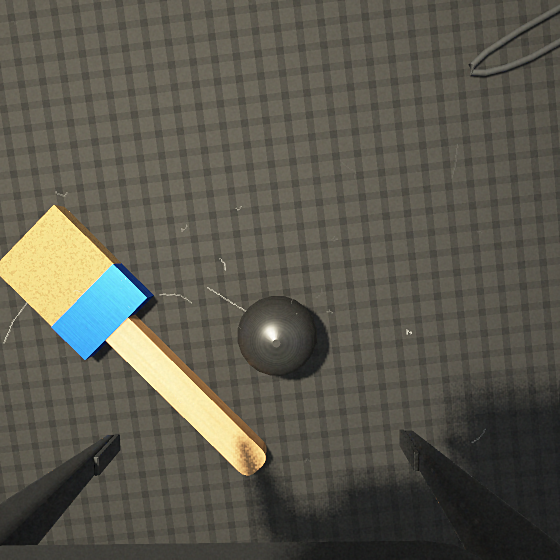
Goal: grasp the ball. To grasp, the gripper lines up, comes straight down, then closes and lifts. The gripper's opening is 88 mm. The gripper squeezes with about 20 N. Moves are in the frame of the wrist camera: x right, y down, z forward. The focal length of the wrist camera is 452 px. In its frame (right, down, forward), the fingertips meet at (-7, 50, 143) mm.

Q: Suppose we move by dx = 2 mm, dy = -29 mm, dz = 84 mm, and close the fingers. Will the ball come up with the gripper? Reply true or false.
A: false

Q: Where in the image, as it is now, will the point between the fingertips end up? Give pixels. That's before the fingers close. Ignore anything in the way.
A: (270, 321)
